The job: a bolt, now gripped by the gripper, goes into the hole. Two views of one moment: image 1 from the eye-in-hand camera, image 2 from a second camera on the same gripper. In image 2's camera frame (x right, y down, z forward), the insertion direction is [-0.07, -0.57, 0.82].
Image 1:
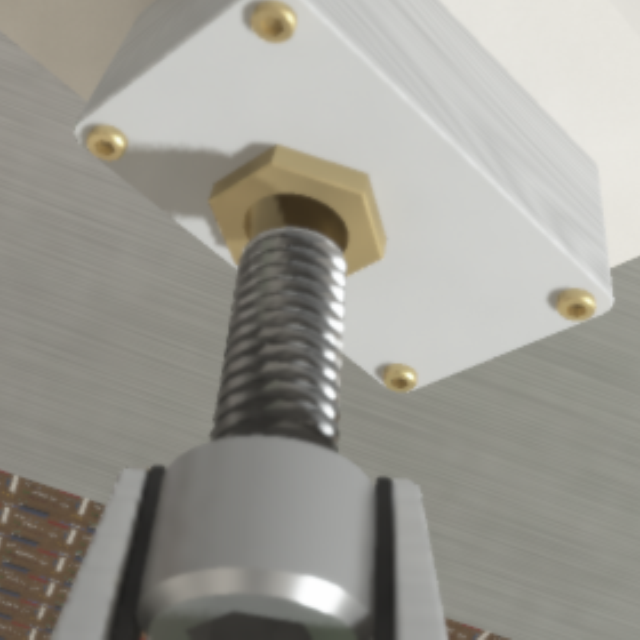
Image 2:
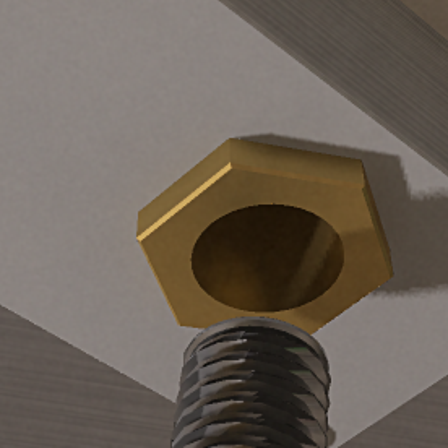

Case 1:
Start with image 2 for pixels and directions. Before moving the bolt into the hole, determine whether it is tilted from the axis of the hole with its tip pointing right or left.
right
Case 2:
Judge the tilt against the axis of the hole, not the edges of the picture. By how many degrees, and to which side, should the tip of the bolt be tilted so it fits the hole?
6.3° to the left
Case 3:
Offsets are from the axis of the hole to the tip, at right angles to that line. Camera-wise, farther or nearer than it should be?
Farther
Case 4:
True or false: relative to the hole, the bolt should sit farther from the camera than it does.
False
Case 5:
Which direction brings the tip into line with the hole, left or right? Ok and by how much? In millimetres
right, 1.6 mm
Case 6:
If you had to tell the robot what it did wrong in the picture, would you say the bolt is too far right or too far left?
I'd say it's too far left.
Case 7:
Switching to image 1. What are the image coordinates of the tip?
(293, 261)
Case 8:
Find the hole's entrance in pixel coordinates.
(295, 231)
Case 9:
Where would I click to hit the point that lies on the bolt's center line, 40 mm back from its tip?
(263, 545)
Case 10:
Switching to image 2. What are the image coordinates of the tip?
(257, 362)
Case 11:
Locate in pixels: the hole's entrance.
(268, 260)
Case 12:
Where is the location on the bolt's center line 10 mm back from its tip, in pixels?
(249, 442)
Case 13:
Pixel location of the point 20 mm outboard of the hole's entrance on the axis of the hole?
(275, 409)
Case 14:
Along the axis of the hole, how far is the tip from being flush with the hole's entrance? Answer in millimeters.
10.0 mm
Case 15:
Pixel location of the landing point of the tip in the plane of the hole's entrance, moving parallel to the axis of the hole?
(255, 291)
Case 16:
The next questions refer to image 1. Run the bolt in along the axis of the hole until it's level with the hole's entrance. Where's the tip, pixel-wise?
(305, 211)
